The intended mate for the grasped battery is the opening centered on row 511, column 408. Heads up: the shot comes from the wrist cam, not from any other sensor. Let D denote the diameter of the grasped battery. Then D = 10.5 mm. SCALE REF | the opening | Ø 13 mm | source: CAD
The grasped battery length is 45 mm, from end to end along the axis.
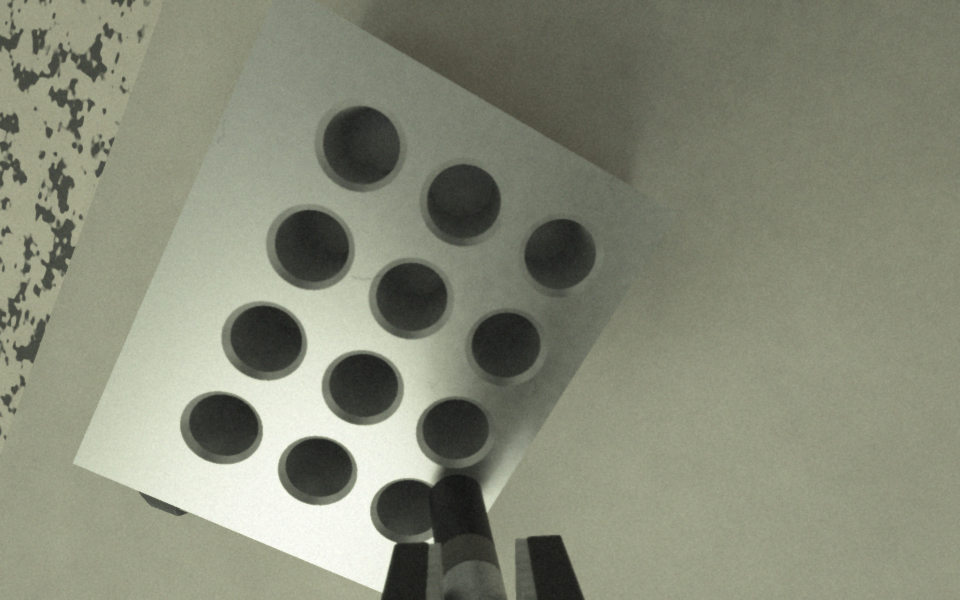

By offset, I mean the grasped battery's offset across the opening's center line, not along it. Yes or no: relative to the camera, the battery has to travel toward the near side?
No
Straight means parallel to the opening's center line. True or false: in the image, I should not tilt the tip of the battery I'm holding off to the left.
True
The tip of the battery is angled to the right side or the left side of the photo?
It is angled to the left side.
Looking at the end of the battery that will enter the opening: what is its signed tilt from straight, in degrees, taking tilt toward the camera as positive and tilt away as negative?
6°
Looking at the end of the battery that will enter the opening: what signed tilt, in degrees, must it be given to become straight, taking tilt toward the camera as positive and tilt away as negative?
-6°
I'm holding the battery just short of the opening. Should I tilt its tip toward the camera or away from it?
Away from the camera.
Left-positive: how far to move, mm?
9.0 mm
